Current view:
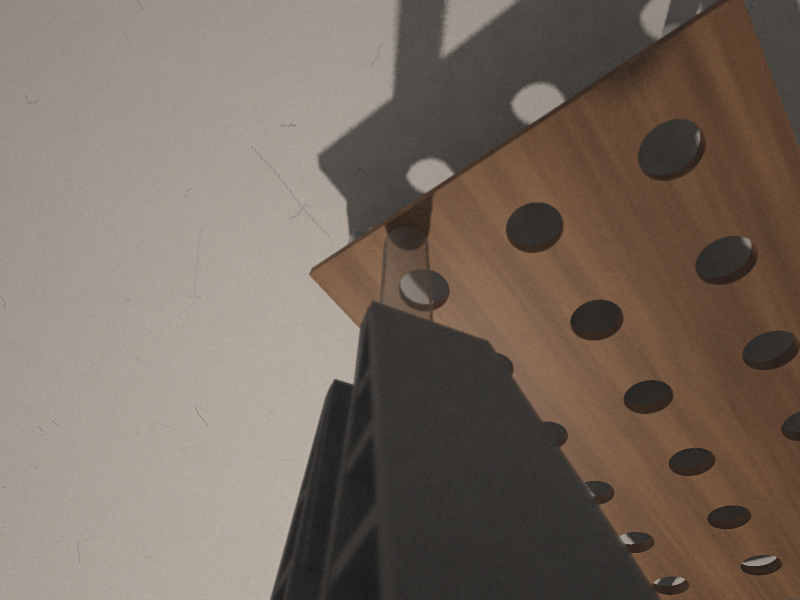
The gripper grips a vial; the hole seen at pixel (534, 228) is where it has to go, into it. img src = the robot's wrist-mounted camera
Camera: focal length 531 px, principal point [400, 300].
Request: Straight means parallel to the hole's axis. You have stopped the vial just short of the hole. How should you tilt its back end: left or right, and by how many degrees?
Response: Left, 5°
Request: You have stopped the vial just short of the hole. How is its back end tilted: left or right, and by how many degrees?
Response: Right, 5°
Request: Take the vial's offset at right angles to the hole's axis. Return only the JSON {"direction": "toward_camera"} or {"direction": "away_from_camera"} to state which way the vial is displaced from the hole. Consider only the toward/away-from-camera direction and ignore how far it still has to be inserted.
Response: {"direction": "away_from_camera"}
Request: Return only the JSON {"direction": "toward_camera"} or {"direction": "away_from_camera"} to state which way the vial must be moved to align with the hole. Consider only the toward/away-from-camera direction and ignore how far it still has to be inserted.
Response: {"direction": "toward_camera"}
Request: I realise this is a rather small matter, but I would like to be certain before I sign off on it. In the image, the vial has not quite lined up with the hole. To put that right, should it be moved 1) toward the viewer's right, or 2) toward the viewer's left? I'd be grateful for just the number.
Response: 1
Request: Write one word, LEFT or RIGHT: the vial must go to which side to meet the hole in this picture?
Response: RIGHT
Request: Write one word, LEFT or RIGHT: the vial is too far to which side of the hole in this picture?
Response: LEFT
